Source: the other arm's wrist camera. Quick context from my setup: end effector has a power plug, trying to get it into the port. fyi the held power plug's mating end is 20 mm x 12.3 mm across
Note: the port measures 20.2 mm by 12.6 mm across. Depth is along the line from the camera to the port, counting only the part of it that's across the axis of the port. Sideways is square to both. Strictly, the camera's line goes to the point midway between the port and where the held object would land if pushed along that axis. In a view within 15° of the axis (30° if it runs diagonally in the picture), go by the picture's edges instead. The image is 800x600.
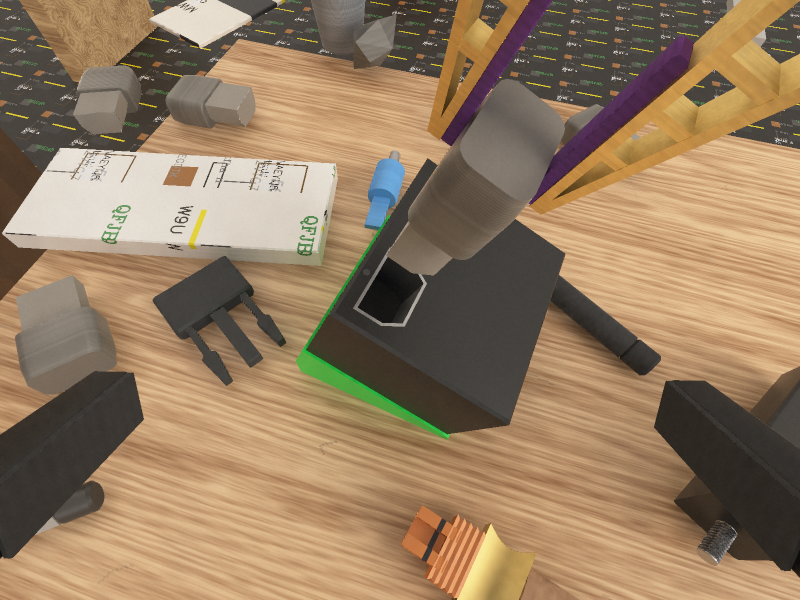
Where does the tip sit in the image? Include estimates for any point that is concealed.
[424, 241]

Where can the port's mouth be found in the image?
[394, 290]

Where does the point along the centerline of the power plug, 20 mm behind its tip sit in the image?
[463, 196]

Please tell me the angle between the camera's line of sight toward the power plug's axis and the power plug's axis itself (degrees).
37

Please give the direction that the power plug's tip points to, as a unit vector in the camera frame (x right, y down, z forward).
[-0.35, 0.34, 0.87]

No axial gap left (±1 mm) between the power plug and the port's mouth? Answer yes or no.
no

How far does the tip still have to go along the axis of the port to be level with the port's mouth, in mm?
16.3 mm

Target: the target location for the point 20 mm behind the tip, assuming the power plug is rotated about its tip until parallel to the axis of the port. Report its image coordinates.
[463, 196]

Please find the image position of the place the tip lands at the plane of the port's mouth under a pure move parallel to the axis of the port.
[401, 267]

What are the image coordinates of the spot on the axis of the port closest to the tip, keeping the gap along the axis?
[417, 266]

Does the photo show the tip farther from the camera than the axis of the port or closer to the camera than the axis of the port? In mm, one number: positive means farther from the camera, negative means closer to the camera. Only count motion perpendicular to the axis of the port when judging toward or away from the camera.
7.1

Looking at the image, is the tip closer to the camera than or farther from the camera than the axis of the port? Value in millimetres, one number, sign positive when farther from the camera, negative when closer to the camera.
7.1

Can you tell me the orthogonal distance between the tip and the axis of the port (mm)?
7.6
